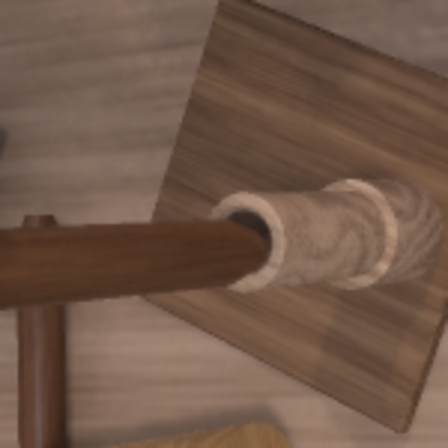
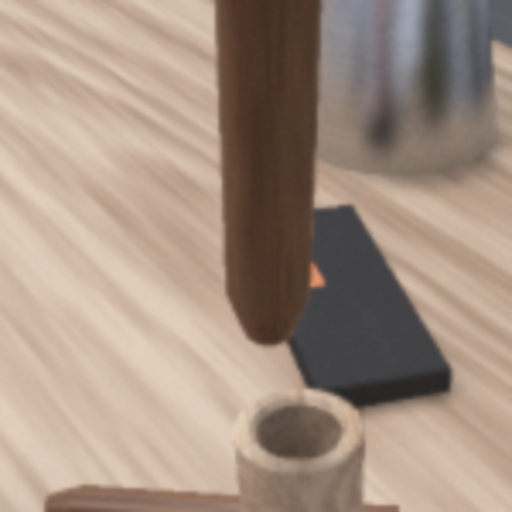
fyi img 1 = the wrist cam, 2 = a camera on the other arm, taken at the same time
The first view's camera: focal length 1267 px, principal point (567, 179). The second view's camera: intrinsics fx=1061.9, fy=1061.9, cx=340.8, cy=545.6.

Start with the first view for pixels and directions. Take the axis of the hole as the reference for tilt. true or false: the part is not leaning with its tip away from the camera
true
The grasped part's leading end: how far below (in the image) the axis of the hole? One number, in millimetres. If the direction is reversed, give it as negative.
1.3
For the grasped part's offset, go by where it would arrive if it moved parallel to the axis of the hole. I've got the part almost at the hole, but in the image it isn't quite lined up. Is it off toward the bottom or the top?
bottom
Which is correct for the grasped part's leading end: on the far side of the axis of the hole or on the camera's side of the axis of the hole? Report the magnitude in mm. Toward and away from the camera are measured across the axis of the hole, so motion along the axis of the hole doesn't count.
camera's side, 7.9 mm
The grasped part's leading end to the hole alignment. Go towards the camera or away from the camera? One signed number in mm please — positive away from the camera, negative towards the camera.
7.9
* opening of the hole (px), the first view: (241, 242)
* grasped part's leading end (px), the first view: (251, 250)
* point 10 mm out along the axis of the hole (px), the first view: (199, 245)
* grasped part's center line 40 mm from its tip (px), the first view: (13, 268)
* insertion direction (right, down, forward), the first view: [0.38, 0.00, 0.93]
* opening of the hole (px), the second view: (299, 427)
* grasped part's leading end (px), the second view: (268, 330)
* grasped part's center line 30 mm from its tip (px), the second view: (268, 76)
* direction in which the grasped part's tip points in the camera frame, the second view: [-0.05, 0.63, 0.78]
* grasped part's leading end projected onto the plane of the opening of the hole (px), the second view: (271, 389)
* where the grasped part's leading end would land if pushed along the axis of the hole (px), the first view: (285, 247)
